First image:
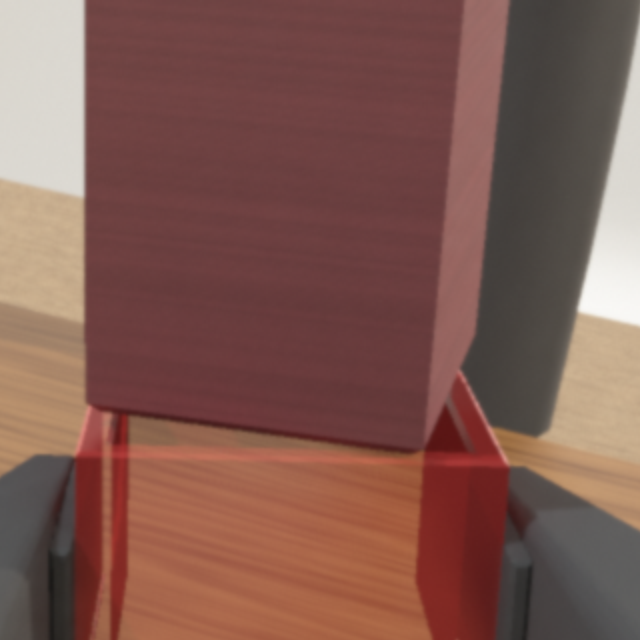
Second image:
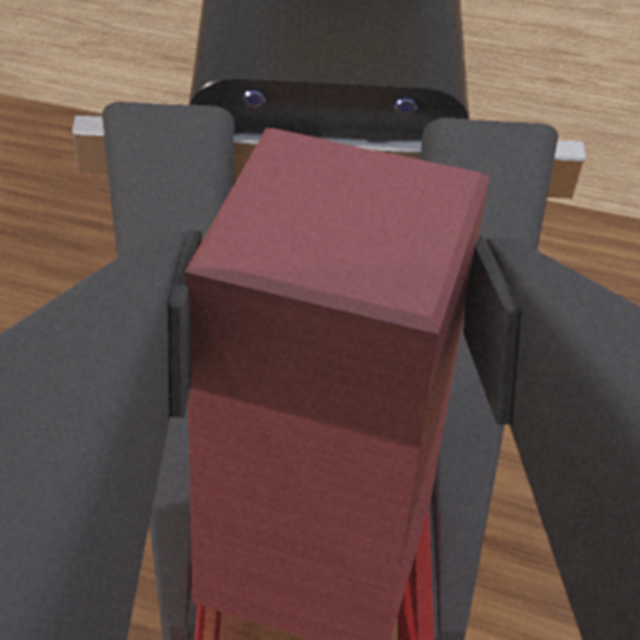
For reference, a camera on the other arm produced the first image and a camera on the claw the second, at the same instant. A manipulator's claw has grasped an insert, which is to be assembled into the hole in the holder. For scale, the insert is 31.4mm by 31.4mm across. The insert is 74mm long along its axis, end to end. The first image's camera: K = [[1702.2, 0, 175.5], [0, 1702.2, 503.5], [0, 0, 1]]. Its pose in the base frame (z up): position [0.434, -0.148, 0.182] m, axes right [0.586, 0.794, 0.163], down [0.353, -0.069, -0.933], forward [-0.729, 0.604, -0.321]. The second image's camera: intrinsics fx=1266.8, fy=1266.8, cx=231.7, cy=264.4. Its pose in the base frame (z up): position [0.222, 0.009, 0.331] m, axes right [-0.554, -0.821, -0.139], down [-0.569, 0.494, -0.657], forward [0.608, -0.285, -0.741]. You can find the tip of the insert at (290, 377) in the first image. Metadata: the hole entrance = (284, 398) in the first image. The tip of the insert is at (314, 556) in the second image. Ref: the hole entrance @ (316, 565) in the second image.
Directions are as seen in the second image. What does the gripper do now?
Tilt the insert's tail end 6° toward the viewer, pivoting on its leading end. Twist it 15° anticlockwise, as seen from its tail end. Then guide it straight in.

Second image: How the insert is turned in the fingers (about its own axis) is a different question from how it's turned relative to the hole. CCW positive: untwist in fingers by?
+17°

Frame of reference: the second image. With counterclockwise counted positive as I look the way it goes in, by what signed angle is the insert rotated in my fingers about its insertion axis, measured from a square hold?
-17°
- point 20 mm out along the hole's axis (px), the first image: (292, 195)
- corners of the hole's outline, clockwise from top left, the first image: (129, 355), (429, 362), (471, 451), (111, 443)
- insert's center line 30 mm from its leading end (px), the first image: (306, 67)
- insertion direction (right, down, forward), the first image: [-0.02, 0.94, 0.33]
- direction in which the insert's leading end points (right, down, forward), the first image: [-0.02, 0.90, 0.43]
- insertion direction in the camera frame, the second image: [-0.01, 0.66, 0.75]
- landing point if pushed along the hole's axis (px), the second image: (313, 563)
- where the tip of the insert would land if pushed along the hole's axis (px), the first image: (289, 400)
